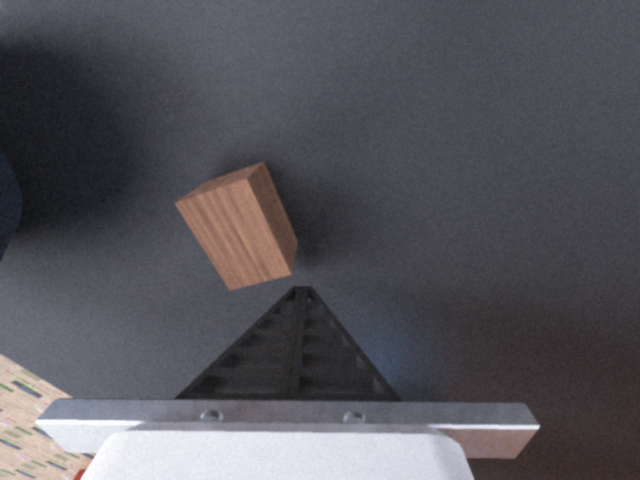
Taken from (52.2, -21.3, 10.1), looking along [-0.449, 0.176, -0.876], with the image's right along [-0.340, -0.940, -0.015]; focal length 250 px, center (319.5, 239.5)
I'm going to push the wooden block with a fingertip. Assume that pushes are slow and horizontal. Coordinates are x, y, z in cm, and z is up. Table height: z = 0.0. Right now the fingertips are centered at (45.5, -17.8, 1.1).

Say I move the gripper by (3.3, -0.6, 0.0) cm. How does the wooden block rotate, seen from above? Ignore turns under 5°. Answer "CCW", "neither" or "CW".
CCW

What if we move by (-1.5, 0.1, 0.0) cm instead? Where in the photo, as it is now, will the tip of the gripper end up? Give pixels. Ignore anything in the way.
(312, 313)

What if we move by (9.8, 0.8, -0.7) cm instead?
(164, 48)
